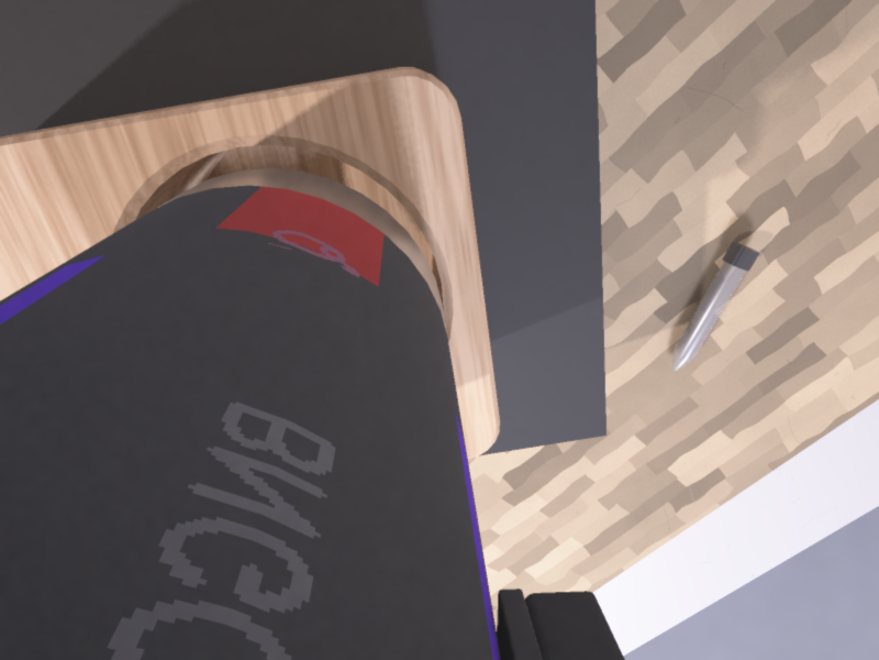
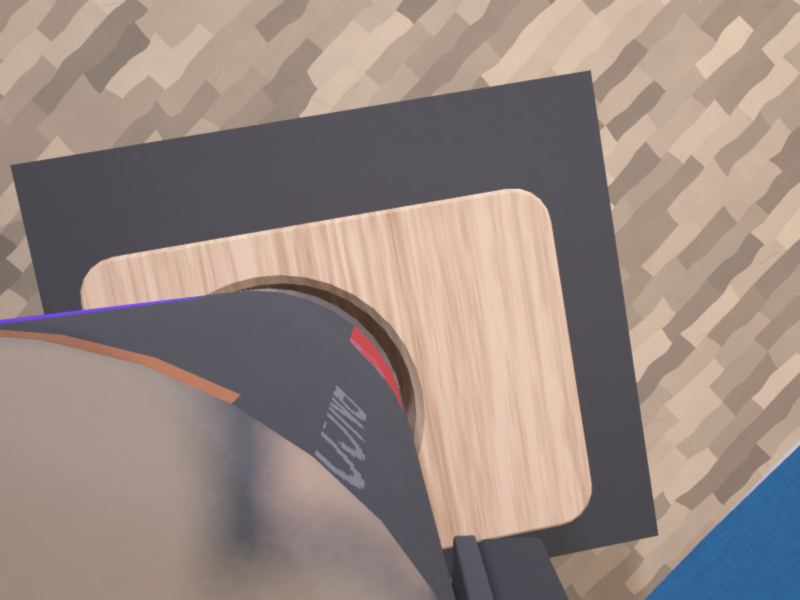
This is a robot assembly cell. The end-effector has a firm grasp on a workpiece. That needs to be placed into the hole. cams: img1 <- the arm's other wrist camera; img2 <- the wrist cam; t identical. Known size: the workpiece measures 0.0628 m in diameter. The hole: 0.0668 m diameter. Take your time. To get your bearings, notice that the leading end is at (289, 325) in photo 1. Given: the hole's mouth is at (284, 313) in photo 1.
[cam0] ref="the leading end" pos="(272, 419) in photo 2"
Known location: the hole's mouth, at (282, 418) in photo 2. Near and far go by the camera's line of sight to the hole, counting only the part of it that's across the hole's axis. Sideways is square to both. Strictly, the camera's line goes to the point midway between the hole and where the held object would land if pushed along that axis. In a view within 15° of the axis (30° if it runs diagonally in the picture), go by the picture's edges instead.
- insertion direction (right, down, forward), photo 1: [-0.05, -0.44, 0.90]
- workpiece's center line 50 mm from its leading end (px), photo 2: (206, 516)
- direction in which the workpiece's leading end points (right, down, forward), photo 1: [-0.06, -0.44, 0.90]
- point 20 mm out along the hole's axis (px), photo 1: (263, 358)
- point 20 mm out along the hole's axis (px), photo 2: (266, 445)
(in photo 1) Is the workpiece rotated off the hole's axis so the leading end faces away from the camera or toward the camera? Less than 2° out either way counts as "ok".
ok
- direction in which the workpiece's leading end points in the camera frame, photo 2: [-0.05, -0.06, 1.00]
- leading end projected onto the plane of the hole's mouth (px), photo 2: (275, 415)
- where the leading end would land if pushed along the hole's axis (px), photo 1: (292, 317)
